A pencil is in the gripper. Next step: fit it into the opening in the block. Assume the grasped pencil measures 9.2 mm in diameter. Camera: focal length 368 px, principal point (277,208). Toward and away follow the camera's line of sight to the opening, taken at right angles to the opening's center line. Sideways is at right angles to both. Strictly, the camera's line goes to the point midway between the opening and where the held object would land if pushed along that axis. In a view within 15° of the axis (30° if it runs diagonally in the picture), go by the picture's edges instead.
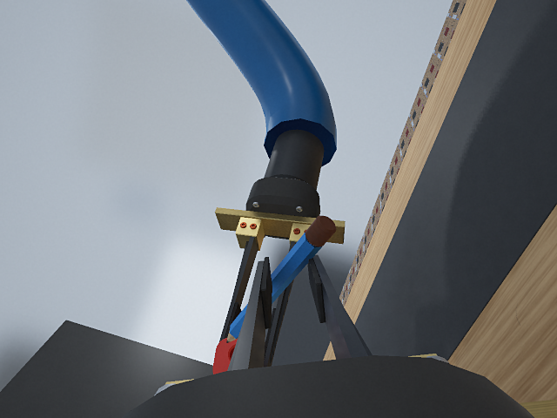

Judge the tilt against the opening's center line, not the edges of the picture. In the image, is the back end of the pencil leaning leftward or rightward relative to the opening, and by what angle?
Rightward, 29.7°

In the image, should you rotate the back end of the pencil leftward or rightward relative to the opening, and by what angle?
Leftward, 29.7°

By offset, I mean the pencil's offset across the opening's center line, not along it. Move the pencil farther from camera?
No

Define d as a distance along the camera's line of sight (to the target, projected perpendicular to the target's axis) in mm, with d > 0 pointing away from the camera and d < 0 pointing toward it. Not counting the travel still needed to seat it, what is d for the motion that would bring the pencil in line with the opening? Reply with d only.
-3.9

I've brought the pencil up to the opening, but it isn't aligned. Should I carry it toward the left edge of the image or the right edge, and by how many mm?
The right edge, 3.3 mm

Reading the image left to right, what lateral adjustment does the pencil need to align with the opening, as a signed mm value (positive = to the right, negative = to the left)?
+3.3 mm

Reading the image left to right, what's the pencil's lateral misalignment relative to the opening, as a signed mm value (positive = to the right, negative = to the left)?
-3.3 mm
